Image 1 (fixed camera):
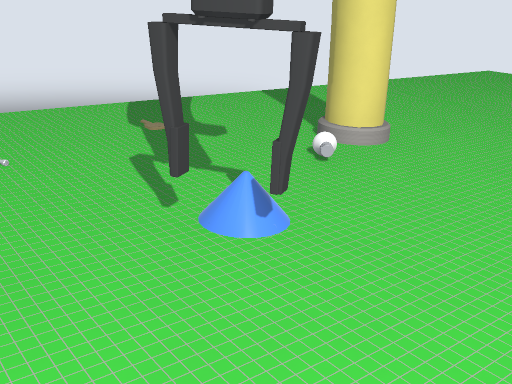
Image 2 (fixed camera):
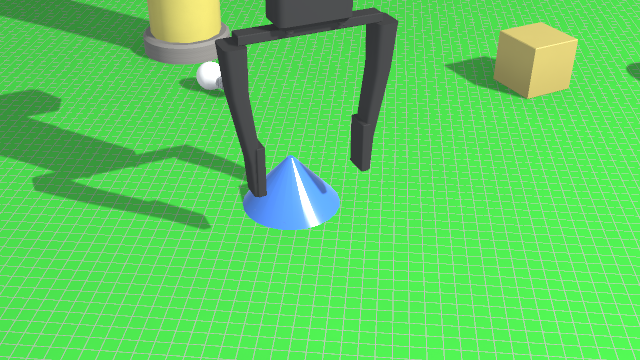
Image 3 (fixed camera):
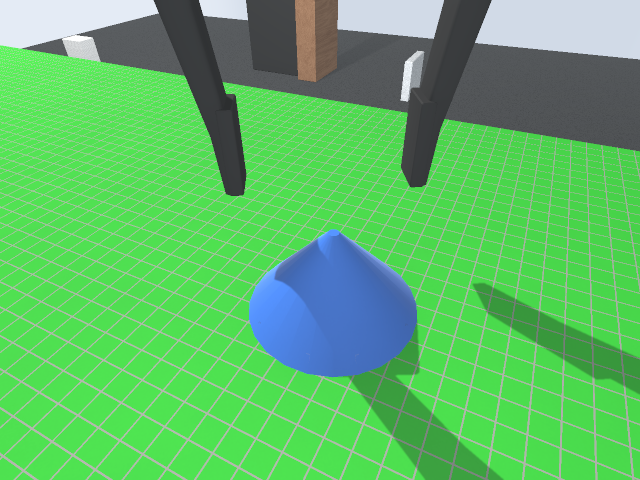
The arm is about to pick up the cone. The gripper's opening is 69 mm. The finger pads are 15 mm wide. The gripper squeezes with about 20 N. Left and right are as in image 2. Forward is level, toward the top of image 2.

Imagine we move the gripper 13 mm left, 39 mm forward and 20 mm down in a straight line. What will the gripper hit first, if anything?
Nothing
